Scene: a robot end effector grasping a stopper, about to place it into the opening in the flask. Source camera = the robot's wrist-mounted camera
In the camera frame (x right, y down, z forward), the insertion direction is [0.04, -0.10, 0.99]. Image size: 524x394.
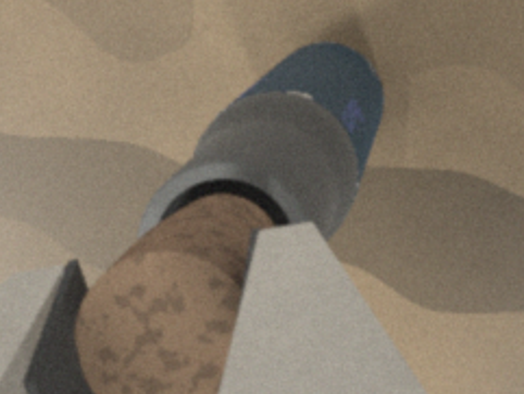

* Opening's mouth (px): (225, 248)
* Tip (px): (224, 249)
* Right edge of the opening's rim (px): (296, 249)
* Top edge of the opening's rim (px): (223, 178)
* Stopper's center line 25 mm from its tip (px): (175, 330)
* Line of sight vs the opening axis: 18.4 deg
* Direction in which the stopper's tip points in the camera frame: [0.05, -0.15, 0.99]
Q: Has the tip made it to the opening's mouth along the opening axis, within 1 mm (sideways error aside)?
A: No
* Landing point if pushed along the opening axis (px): (229, 241)
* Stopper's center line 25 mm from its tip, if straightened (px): (177, 318)
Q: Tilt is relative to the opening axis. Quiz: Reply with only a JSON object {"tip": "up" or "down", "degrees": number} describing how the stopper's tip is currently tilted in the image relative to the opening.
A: {"tip": "up", "degrees": 2.7}
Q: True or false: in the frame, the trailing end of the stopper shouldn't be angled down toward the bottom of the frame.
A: True
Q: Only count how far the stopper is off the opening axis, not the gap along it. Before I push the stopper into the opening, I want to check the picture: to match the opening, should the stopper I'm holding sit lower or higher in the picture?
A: lower
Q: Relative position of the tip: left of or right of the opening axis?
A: Right
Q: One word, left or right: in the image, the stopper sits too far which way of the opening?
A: right
